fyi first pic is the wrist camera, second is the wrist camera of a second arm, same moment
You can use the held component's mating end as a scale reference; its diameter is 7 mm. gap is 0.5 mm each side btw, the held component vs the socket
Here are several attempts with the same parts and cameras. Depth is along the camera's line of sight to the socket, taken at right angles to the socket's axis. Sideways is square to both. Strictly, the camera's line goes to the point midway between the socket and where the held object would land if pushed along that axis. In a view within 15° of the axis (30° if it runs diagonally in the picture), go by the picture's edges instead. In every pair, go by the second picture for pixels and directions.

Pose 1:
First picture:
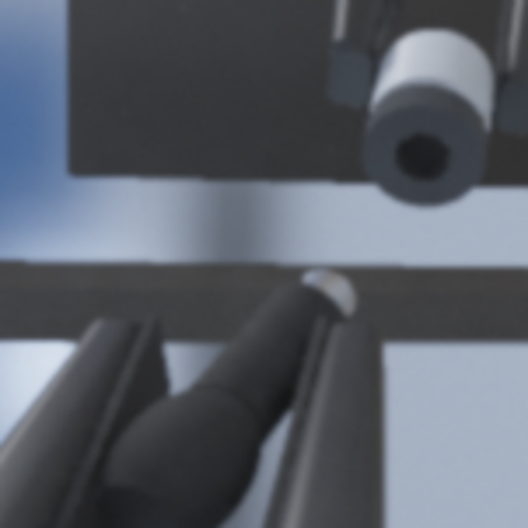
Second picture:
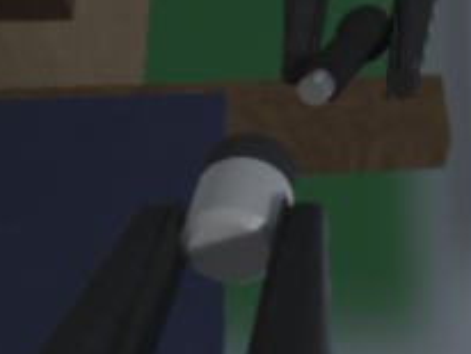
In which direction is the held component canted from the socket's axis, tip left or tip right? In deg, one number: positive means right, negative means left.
-19
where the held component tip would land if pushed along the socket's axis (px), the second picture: (295, 174)

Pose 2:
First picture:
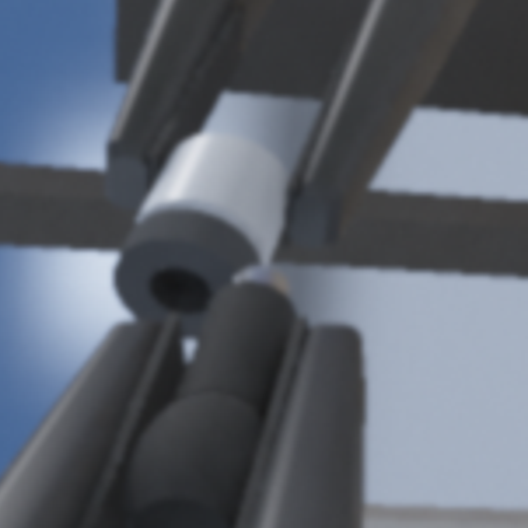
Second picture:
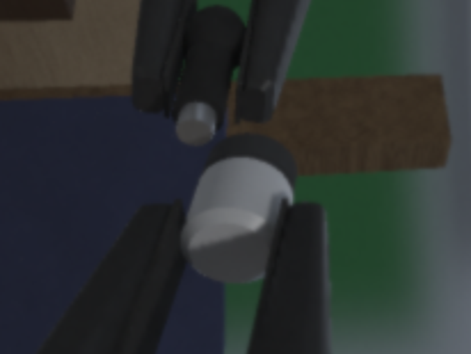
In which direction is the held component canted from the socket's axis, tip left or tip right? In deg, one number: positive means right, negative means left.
5
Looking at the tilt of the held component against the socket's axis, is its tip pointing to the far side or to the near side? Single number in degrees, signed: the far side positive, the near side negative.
4
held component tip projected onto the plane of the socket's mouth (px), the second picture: (190, 142)

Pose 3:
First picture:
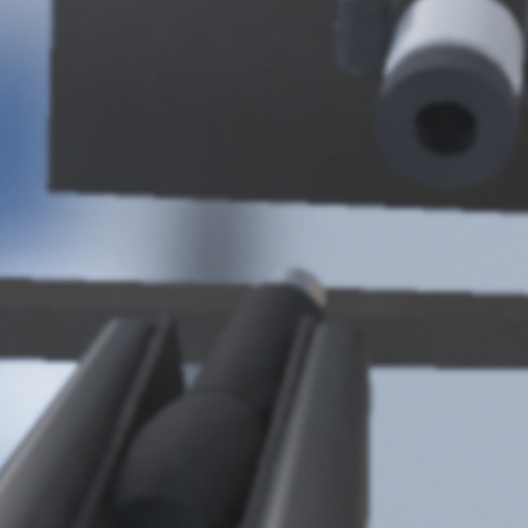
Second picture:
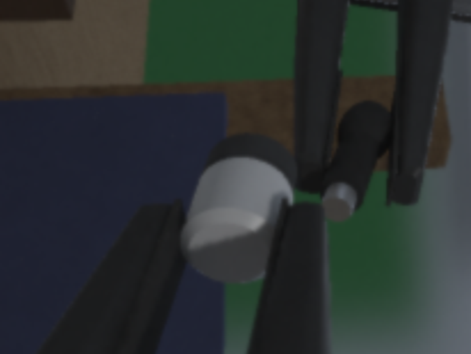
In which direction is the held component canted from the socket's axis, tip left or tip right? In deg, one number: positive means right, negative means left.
-9
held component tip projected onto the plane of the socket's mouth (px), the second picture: (331, 243)

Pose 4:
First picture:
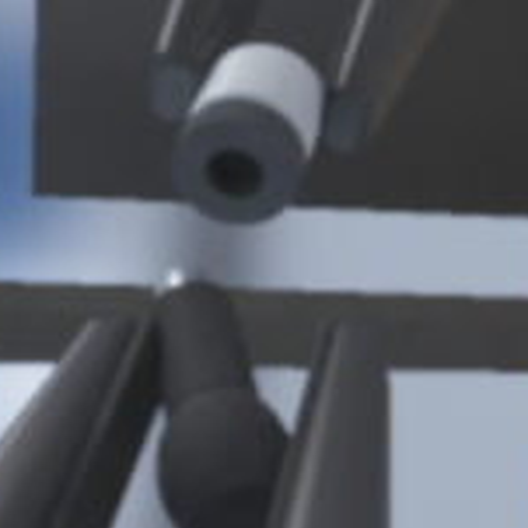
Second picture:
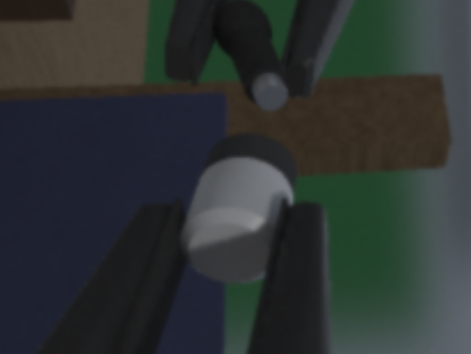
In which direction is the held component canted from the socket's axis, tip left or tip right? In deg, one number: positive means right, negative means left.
21
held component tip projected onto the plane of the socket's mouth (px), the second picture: (253, 169)

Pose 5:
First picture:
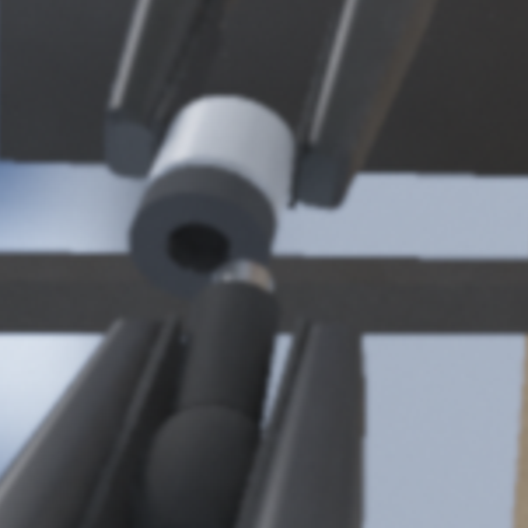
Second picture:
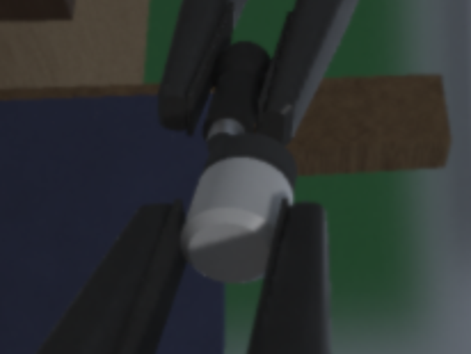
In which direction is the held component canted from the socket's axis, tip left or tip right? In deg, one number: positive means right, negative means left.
2
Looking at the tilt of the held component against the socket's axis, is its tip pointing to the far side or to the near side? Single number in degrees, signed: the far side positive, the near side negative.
-4
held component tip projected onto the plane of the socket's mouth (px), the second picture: (217, 165)
